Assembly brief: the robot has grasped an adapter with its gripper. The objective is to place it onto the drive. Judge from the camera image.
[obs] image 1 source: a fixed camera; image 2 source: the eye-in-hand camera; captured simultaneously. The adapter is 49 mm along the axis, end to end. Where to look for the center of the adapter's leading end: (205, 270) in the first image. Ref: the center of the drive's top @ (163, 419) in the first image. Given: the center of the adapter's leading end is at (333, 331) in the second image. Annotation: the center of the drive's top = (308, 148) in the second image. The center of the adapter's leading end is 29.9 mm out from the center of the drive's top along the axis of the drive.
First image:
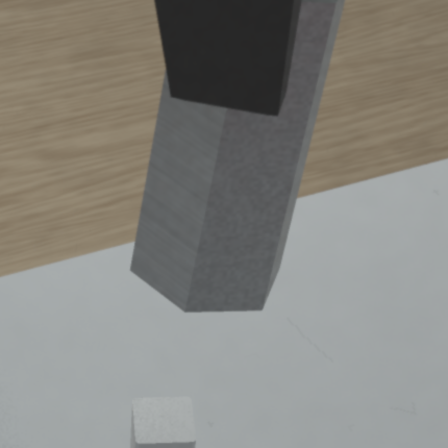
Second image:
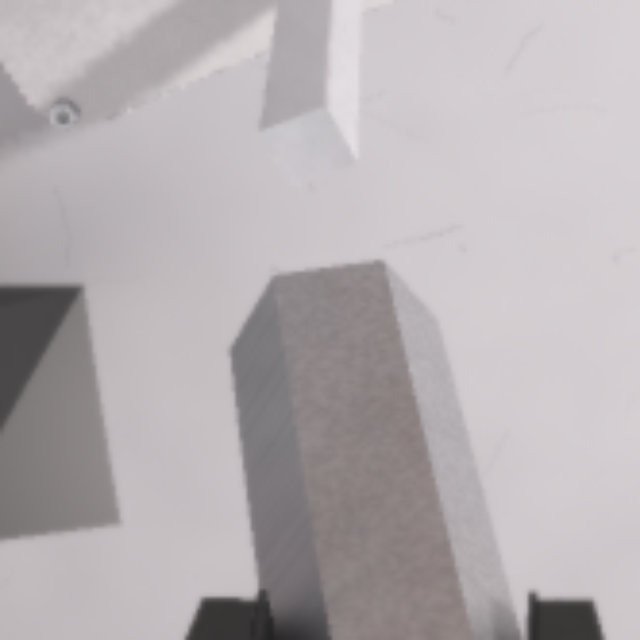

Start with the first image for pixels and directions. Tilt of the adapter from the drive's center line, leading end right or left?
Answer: left

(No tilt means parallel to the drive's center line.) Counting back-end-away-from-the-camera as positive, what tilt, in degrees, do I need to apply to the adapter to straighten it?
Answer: -7.6 degrees

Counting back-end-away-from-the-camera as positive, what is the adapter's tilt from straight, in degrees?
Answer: 7.6 degrees

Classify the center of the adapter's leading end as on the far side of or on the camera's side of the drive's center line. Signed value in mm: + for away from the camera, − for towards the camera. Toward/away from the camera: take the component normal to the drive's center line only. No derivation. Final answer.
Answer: 2.8

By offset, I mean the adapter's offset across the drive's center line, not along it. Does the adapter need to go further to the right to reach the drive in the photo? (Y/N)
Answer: N

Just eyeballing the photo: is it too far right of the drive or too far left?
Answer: It's too far right.

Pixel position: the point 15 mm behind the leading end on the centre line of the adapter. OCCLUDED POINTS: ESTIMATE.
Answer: (223, 185)

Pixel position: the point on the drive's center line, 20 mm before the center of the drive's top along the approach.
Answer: (170, 329)

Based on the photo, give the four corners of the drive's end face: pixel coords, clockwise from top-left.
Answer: (132, 398), (191, 396), (196, 441), (135, 443)

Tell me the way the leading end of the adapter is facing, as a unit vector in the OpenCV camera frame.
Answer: [-0.17, 0.83, 0.53]

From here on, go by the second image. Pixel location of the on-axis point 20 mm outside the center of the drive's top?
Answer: (300, 248)

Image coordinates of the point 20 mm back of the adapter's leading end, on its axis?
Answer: (361, 476)

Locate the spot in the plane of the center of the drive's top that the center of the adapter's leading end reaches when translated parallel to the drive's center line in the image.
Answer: (339, 171)

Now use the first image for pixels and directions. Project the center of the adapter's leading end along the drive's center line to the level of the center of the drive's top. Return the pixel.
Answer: (193, 408)

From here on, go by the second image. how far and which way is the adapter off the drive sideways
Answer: 4.1 mm right

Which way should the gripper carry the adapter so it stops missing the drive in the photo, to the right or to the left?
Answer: It should carry it to the left.

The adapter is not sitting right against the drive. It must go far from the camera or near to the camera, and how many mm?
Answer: Near to the camera, by 3.3 mm.

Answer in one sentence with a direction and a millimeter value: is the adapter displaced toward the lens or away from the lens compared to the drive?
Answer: It is displaced 3.3 mm away from the lens.
